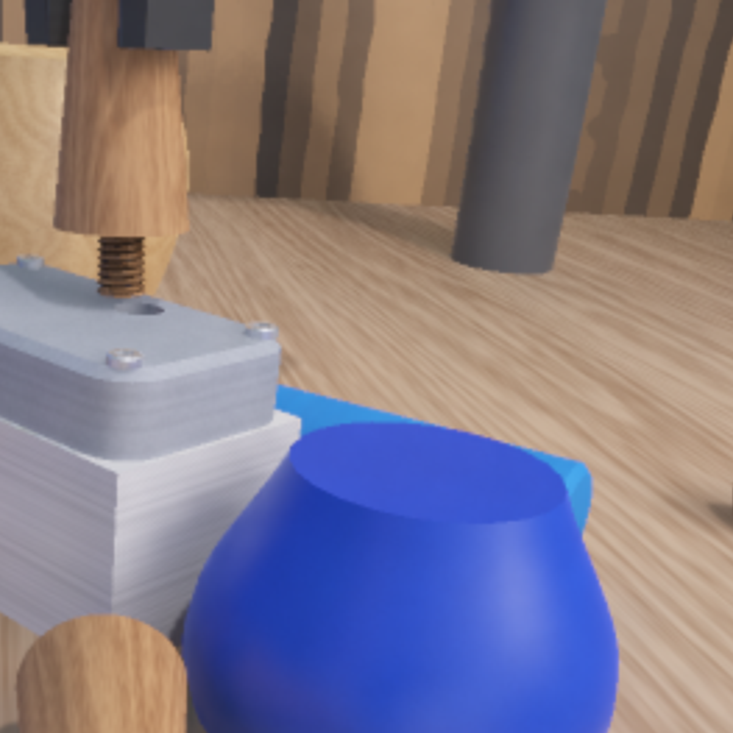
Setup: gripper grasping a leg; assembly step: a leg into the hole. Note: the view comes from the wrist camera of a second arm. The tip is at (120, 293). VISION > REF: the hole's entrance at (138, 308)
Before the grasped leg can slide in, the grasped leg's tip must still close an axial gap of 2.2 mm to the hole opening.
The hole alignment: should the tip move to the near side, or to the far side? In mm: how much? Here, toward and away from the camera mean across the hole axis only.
Hard to tell from this view: probably between 5 mm to the near side and 5 mm to the far side. I'd look again from closer, or from another side.

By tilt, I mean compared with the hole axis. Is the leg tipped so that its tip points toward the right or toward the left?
Its tip points toward the right.

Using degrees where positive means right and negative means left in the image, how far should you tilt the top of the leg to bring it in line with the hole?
2°

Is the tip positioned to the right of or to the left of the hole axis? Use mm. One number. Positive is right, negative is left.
-4

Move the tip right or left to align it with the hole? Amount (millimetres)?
Right, 4 mm

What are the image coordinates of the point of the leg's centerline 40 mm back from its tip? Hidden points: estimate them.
(122, 79)

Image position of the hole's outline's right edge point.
(164, 310)

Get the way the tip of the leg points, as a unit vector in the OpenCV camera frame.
[-0.03, 0.92, 0.39]

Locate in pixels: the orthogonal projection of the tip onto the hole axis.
(138, 297)

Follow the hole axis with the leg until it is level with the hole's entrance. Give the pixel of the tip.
(120, 304)
